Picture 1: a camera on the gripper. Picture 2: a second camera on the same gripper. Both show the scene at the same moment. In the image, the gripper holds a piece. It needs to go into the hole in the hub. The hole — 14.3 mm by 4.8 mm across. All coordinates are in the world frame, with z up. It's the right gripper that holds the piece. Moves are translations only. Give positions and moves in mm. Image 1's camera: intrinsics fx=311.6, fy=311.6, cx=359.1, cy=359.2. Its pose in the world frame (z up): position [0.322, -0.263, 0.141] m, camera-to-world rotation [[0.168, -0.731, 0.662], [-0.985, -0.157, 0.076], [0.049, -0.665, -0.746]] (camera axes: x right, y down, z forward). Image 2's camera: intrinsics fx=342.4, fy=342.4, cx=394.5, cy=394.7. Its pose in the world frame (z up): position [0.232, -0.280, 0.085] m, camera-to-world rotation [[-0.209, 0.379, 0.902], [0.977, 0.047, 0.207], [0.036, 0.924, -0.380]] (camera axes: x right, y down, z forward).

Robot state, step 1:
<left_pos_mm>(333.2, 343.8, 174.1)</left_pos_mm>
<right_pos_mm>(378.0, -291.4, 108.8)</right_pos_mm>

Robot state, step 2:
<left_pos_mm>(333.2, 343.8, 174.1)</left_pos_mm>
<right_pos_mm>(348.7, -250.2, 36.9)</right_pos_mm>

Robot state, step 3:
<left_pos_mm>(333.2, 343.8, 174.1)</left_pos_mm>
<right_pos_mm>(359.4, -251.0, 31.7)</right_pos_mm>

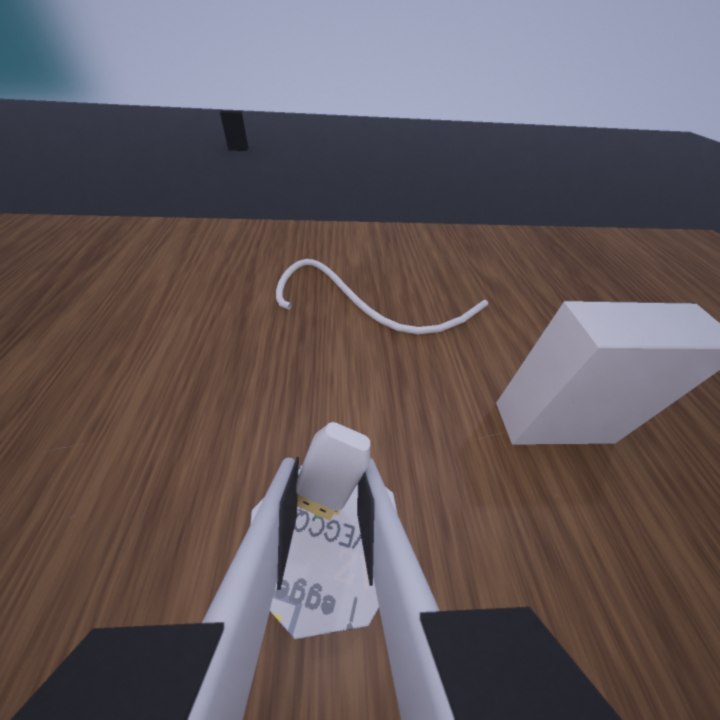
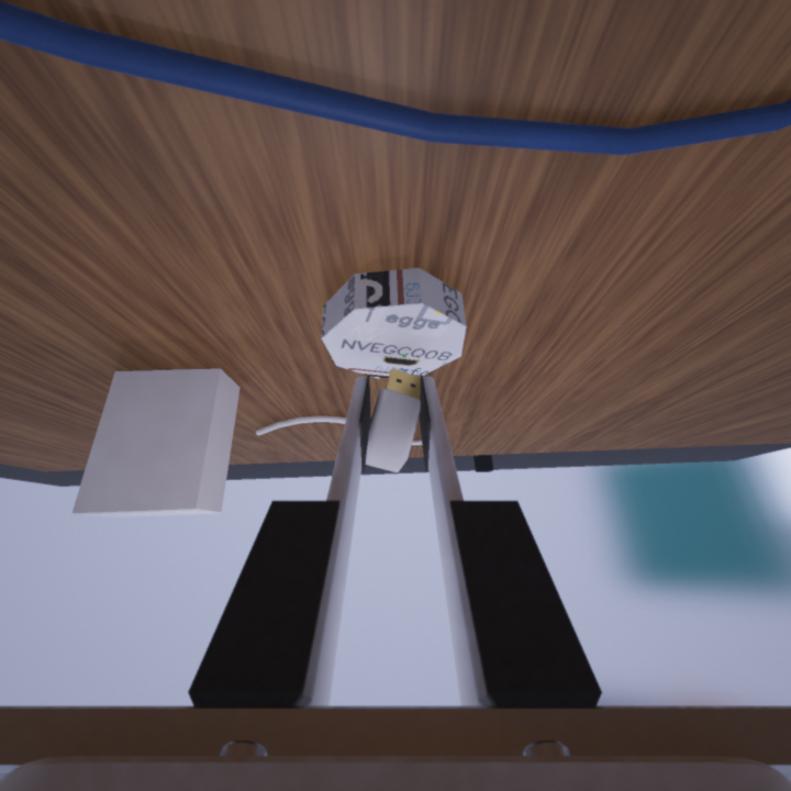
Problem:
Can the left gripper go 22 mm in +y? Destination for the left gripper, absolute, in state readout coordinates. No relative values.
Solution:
(333.2, 365.8, 174.1)
